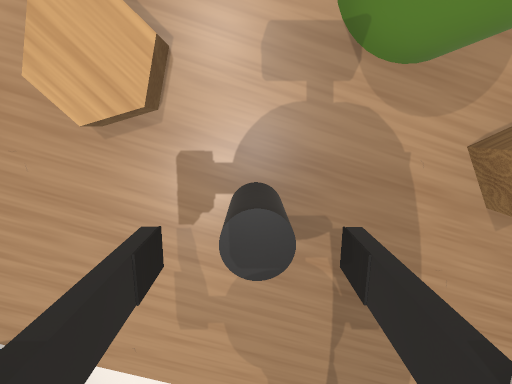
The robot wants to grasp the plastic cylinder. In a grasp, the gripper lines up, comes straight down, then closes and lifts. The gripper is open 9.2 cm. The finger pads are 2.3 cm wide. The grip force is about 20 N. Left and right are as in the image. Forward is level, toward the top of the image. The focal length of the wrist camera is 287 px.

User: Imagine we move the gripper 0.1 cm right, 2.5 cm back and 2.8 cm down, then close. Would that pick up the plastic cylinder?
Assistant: No.
